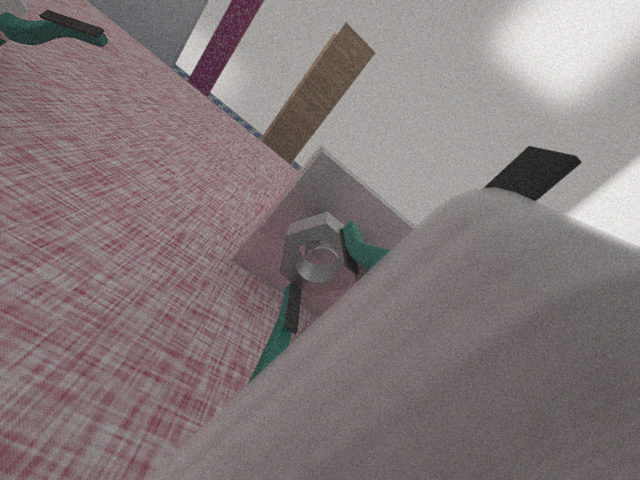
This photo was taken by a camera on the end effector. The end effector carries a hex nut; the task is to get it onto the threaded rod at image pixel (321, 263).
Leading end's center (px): (320,246)
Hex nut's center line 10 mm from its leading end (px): (319,255)
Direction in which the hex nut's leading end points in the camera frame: [0.06, -0.38, 0.92]
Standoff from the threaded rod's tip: 11 mm
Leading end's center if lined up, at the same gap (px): (322,273)
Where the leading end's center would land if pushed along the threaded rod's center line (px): (320,237)
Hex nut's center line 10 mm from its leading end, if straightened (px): (320,256)

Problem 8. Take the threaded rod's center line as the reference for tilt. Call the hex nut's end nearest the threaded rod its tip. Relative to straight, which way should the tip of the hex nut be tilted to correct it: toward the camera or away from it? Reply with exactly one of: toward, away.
toward

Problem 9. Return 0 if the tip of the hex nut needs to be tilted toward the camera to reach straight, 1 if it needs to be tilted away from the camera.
0

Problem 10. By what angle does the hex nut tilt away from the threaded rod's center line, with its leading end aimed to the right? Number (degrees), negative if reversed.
4

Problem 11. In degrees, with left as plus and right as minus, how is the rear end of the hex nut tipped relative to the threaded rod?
+4°

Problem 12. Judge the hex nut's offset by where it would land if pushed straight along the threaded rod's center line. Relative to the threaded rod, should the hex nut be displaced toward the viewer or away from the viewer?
Away from the viewer

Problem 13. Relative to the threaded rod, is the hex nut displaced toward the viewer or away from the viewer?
Toward the viewer
